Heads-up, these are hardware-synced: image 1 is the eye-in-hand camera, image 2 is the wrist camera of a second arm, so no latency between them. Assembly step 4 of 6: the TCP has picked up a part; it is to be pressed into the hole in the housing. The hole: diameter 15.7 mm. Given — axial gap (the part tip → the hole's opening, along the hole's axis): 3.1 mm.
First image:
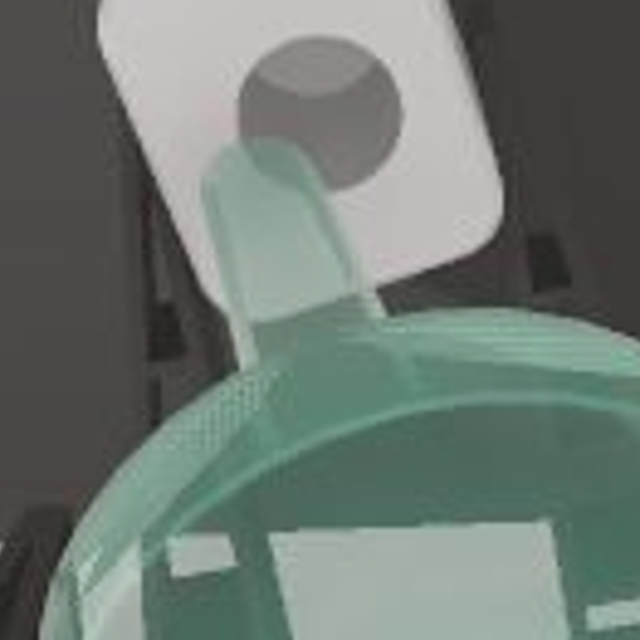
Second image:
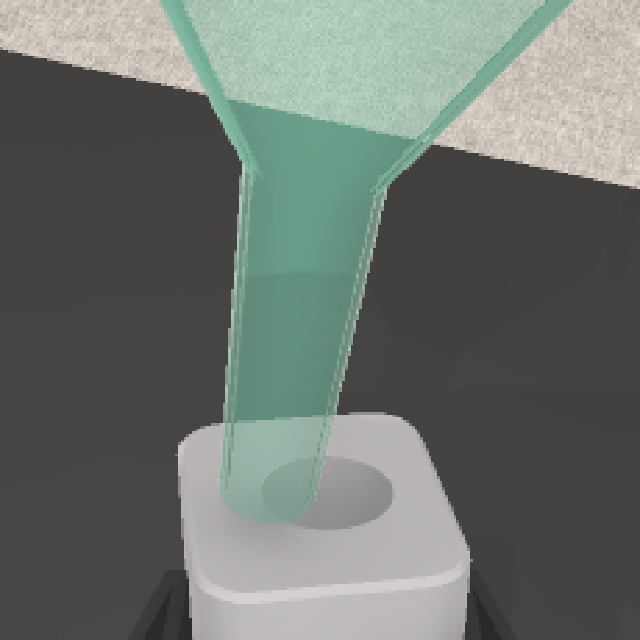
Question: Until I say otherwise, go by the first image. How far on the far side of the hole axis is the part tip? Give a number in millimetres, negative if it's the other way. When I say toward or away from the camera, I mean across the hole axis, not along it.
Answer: 5.9
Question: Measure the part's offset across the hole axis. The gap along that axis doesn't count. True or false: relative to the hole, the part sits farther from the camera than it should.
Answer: True
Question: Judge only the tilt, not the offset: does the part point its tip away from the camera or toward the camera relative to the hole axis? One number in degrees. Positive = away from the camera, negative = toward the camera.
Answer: -4.6
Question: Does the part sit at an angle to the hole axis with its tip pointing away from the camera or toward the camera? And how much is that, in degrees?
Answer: Toward, 4.6°
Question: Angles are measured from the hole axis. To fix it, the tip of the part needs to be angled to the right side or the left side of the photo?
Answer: It needs to be angled to the right side.
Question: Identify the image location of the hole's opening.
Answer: (319, 116)
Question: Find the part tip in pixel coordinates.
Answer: (258, 190)
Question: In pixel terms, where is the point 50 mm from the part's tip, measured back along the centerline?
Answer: (364, 479)
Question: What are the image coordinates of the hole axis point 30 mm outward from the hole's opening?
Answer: (330, 243)
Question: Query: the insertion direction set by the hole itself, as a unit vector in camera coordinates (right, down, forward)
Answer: [-0.05, -0.49, 0.87]
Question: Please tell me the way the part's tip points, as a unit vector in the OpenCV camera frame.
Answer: [-0.20, -0.55, 0.81]
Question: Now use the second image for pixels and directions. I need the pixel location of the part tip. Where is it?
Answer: (267, 492)
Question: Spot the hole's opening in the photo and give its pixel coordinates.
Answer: (327, 491)
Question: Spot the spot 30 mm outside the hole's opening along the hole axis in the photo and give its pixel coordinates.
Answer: (330, 250)
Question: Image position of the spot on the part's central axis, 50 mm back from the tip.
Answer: (333, 55)
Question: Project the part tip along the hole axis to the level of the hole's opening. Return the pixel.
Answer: (267, 515)
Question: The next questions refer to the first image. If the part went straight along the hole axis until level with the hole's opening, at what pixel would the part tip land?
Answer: (258, 177)
